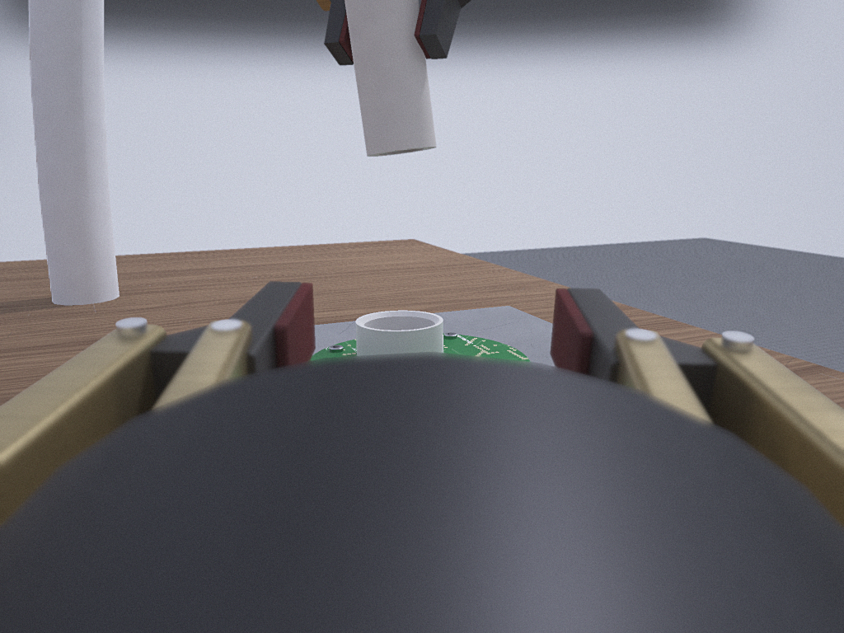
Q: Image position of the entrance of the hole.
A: (399, 320)

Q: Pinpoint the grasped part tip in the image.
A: (401, 151)

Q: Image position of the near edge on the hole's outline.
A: (399, 329)

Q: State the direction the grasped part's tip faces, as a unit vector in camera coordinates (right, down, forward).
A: [0.13, 0.97, 0.19]

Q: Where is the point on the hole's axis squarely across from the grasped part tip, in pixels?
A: (396, 151)

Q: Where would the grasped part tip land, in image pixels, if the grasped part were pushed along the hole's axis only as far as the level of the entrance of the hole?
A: (404, 317)

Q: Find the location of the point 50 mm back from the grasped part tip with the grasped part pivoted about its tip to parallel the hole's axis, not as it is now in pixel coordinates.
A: (399, 24)

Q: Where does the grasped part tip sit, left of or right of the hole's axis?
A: right

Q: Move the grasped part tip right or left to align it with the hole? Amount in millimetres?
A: left, 2 mm

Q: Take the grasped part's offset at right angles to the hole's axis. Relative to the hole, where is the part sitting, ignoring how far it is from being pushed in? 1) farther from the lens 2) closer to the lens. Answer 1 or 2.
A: 1

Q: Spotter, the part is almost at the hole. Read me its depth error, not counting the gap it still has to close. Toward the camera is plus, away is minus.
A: -5 mm

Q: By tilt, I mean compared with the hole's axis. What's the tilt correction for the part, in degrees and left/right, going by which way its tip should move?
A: 7° left

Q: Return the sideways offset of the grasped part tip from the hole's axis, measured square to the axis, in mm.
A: 5 mm
